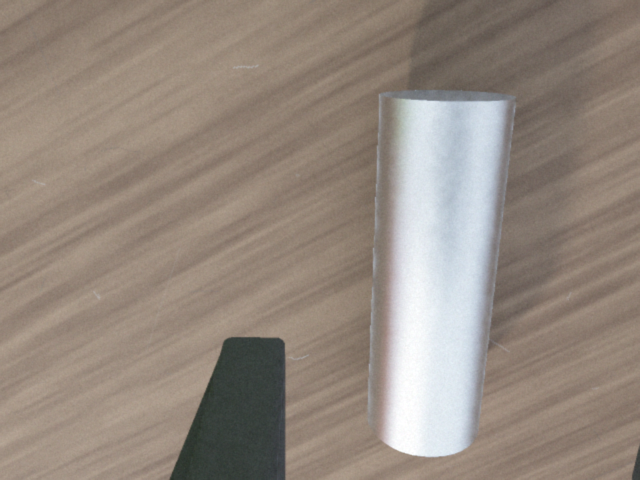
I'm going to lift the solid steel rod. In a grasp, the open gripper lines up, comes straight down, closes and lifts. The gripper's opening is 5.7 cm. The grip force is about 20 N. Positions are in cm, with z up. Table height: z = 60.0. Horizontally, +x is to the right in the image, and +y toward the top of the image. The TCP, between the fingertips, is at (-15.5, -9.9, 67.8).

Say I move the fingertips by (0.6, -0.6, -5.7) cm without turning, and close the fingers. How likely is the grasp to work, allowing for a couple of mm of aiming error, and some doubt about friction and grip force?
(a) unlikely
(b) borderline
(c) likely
b

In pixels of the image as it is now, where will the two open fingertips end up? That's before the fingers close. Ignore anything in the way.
(316, 293) and (538, 294)
